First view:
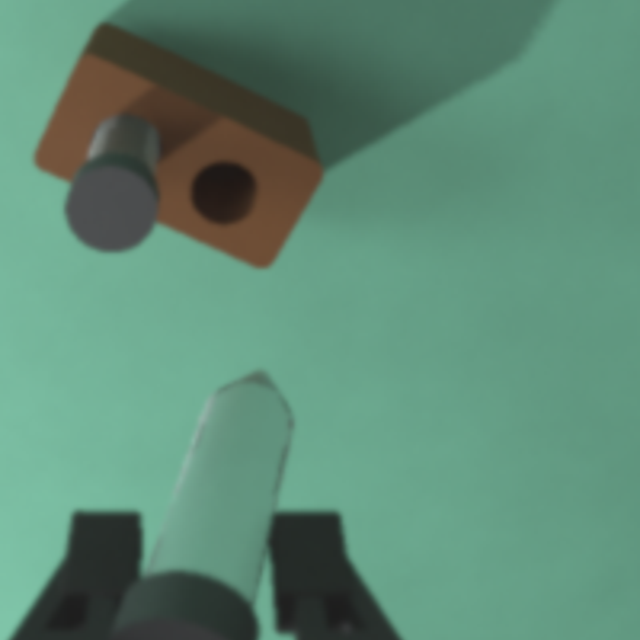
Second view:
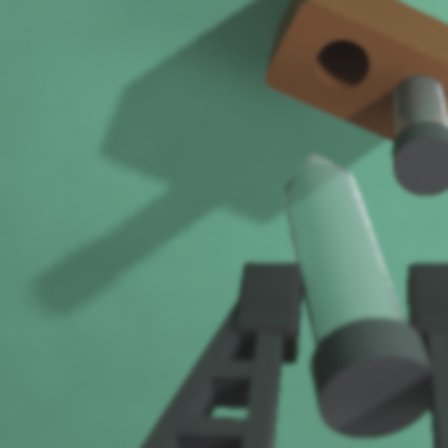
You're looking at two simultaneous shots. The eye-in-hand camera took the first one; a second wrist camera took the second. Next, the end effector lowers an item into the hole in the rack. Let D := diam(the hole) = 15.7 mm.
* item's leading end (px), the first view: (260, 379)
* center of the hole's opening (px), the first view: (224, 193)
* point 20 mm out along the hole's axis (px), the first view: (225, 227)
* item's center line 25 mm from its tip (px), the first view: (236, 463)
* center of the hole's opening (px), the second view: (342, 64)
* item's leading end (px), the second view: (311, 161)
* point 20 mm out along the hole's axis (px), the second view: (341, 96)
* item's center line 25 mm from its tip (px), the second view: (330, 230)
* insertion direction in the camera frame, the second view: [-0.01, -0.49, 0.87]
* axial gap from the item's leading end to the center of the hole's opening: 67.0 mm
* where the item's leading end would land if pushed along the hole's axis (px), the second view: (322, 37)
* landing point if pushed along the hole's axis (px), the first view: (247, 227)

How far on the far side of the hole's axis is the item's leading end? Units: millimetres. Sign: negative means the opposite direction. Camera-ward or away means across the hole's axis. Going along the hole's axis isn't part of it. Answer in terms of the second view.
-7.9

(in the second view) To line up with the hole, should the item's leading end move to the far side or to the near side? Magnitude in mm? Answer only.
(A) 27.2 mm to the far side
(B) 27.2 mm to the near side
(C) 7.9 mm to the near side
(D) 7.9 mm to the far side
D

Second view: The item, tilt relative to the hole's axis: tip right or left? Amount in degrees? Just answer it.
left, 11°

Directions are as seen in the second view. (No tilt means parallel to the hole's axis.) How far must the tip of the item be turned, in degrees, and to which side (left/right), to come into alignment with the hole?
11 degrees, right

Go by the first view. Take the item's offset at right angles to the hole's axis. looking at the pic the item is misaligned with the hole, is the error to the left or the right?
to the right

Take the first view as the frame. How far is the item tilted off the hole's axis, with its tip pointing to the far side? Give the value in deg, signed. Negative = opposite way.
1

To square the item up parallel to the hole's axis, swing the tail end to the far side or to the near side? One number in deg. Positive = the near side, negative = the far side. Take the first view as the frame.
-1
